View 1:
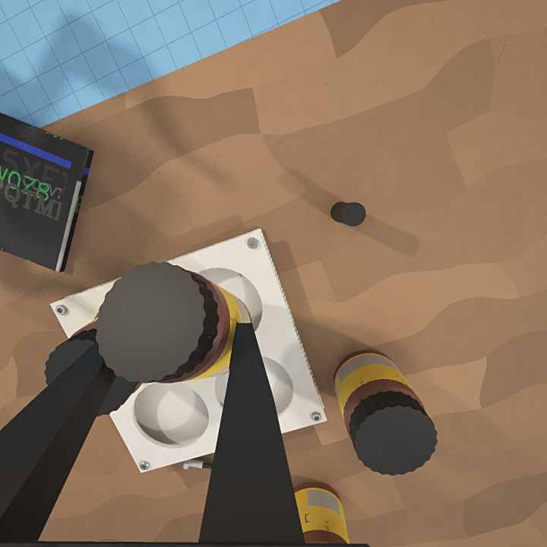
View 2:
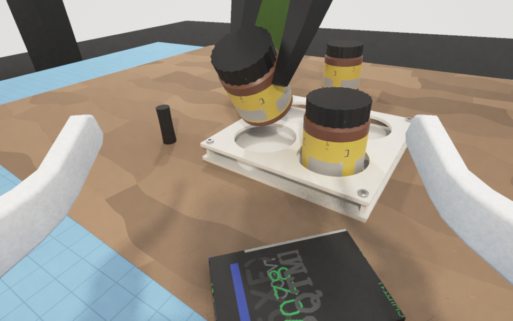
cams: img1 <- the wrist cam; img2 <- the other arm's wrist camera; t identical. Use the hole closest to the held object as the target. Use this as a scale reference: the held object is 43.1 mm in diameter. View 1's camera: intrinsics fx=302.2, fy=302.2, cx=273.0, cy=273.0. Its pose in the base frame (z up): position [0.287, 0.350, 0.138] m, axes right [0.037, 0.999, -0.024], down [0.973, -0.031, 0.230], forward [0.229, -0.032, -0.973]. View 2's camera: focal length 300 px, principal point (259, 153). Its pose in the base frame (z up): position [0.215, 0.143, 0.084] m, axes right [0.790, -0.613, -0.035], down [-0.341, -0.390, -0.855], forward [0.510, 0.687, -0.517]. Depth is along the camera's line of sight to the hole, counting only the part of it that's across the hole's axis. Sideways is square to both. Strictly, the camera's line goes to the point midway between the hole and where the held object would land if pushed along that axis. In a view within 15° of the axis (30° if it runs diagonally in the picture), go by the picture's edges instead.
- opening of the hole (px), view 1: (219, 309)
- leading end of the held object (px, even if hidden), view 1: (213, 332)
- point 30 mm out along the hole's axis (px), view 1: (207, 330)
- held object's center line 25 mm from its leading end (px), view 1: (191, 327)
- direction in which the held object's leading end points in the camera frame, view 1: [0.21, 0.26, 0.94]
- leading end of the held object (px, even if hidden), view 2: (266, 105)
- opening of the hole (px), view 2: (265, 136)
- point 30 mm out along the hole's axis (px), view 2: (264, 101)
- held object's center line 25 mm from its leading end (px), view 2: (256, 82)
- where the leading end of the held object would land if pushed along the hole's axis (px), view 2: (266, 134)
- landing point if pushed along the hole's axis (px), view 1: (223, 314)
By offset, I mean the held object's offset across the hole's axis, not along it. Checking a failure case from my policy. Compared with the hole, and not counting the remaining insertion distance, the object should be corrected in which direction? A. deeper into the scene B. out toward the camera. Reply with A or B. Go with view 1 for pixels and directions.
B
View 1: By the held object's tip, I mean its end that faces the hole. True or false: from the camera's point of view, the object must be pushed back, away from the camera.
False
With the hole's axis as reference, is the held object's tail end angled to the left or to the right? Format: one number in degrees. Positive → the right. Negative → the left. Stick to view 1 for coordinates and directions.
-23
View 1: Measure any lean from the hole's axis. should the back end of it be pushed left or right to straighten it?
right
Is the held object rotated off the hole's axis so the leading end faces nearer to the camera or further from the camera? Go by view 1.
further
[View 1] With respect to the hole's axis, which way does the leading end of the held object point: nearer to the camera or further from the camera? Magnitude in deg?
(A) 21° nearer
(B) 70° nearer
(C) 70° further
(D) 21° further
D
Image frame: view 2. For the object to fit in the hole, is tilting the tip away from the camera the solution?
No
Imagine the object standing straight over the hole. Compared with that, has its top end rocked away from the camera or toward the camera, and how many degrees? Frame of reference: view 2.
Toward the camera, 26 degrees.
